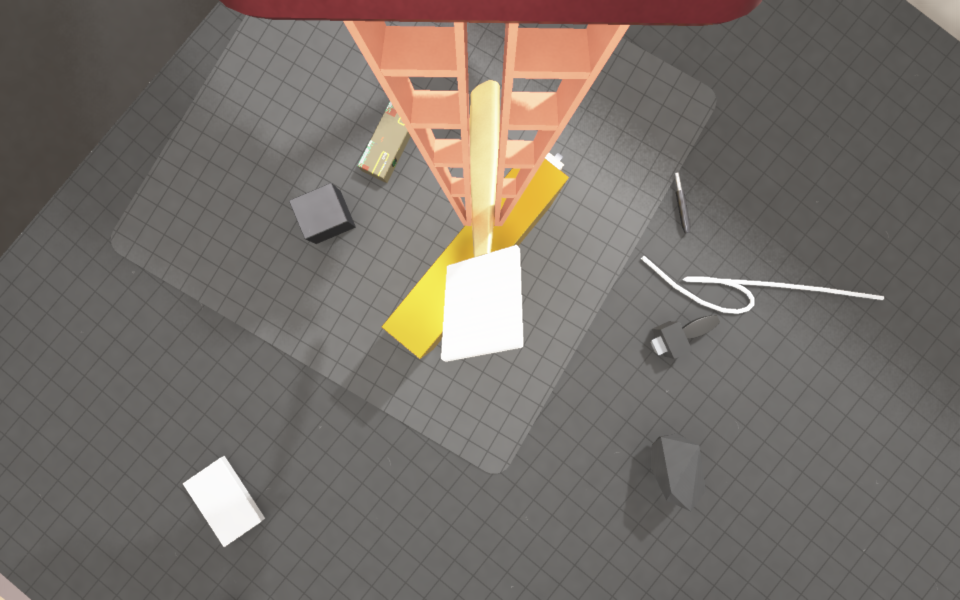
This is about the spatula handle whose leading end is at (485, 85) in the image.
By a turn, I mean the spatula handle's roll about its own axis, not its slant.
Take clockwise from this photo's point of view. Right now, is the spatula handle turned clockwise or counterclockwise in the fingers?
Counterclockwise
